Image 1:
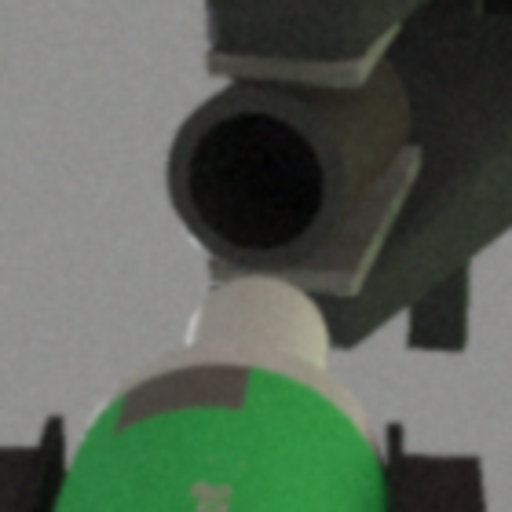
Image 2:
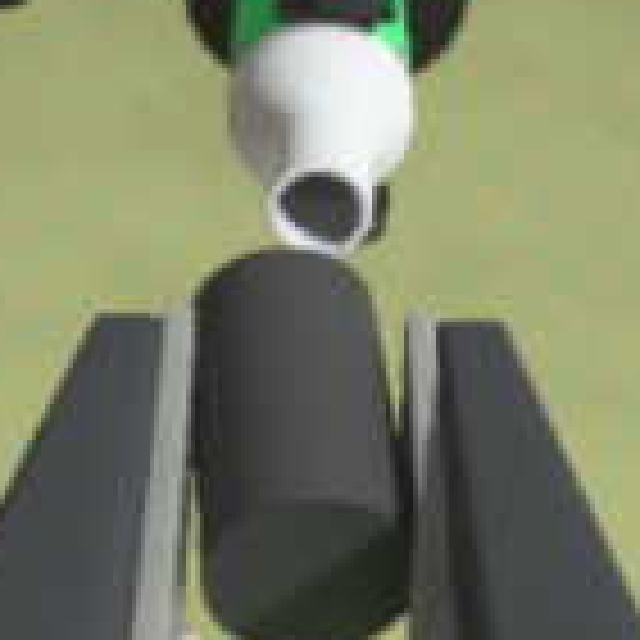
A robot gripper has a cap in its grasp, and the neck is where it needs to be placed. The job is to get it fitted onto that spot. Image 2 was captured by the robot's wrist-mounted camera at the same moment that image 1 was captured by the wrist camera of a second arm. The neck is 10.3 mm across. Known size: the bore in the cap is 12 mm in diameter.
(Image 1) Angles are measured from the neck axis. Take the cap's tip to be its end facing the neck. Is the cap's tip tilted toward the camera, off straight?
Yes.

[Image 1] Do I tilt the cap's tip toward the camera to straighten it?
No.

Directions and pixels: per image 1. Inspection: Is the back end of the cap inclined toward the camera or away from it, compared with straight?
The back end is inclined 3° away from the camera.

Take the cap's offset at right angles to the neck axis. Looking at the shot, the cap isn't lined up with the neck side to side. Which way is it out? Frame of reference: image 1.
Left

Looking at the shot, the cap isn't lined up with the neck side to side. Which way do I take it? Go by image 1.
Right

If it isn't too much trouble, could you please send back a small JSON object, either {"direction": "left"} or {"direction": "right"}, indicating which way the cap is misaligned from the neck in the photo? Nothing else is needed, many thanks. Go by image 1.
{"direction": "left"}

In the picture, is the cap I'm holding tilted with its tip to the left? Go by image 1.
Yes

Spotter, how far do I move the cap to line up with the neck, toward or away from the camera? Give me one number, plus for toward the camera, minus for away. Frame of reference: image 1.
-2.7 mm

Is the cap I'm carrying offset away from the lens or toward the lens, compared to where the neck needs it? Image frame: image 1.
It's offset toward the lens.

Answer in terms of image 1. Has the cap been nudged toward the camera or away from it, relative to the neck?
Toward it
